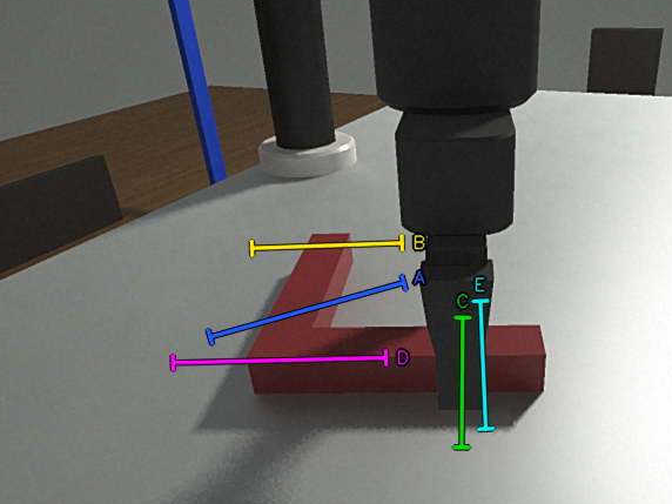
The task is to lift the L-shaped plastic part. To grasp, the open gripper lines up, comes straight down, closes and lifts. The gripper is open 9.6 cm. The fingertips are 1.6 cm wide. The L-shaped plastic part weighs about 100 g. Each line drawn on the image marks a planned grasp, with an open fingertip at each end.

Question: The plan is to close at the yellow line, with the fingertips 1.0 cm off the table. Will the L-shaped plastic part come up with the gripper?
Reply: Yes
